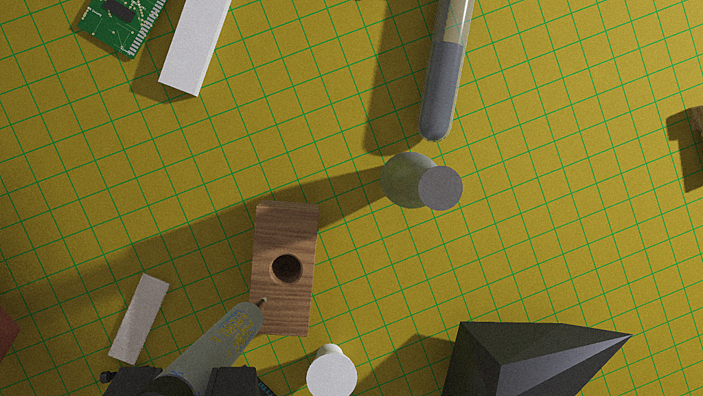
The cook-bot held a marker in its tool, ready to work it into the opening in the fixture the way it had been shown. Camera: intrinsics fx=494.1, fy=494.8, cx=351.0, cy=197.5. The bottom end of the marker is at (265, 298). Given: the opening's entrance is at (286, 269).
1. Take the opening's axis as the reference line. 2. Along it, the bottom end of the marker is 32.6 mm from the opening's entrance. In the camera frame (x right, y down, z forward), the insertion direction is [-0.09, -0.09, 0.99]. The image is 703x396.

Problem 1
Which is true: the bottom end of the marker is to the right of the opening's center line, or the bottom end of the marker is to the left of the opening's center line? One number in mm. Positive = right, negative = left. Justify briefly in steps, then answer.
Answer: Leading end at (265, 298), opening at (286, 269)
Gap along the axis ≈ 32.6 mm
Pushed straight in, it lands at (271, 278)
Its miss has a component of 15.0 px left
Scale that way ≈ 2.06 px/mm
Offset = 15.0 / 2.06 = 7.3 mm
Answer: -7.3
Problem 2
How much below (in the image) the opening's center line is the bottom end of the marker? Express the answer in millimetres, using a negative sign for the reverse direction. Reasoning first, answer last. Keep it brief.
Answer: Leading end at (265, 298), opening at (286, 269)
Gap along the axis ≈ 32.6 mm
Pushed straight in, it lands at (271, 278)
Its miss has a component of 8.8 px toward the bottom of the picture
Scale that way ≈ 2.01 px/mm
Offset = 8.8 / 2.01 = 4.4 mm
Answer: 4.4
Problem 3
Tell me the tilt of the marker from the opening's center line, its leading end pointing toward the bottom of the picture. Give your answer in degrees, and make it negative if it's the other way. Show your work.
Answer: Leading end at (265, 298)
50 mm back along its center line: (229, 337)
If it were straight, that would be at (251, 343)
The difference has a component of 6.5 px toward the top of the picture
At about 3.01 px/mm, that's 6.5 / 3.01 = 2.2 mm
Its back end leans asin(2.2 / 50) = 3° that way, so its leading end points toward the bottom of the picture
Answer: 3
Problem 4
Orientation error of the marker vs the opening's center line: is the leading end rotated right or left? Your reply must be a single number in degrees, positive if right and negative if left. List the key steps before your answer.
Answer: Leading end at (265, 298)
50 mm back along its center line: (229, 337)
If it were straight, that would be at (251, 343)
The difference has a component of 22.4 px left
At about 3.14 px/mm, that's 22.4 / 3.14 = 7.1 mm
Its back end leans asin(7.1 / 50) = 8° that way, so its leading end points right
Answer: 8
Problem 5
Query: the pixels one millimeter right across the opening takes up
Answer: 2.1
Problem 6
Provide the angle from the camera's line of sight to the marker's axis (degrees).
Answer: 19°
